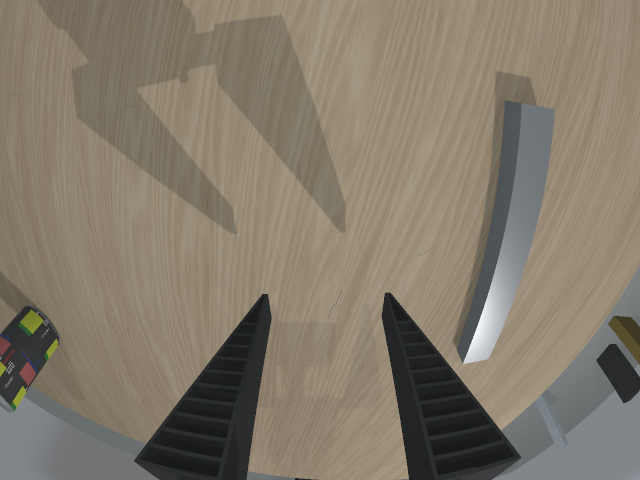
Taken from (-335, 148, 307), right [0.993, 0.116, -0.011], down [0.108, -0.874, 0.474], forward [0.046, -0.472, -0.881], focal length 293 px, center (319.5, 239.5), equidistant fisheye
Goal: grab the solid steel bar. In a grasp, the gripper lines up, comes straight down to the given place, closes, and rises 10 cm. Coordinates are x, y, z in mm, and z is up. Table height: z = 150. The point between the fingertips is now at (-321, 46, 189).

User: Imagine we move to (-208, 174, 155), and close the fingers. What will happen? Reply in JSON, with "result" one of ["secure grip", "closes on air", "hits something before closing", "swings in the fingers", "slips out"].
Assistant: {"result": "swings in the fingers"}

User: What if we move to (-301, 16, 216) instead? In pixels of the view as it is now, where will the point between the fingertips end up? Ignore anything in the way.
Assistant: (356, 380)

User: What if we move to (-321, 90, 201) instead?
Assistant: (340, 245)

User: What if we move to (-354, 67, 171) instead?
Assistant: (271, 248)

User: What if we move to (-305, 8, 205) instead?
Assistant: (345, 373)

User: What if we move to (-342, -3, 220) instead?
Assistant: (279, 399)

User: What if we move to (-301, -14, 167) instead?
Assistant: (343, 349)

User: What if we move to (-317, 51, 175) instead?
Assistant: (333, 283)

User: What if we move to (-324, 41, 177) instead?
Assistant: (320, 298)
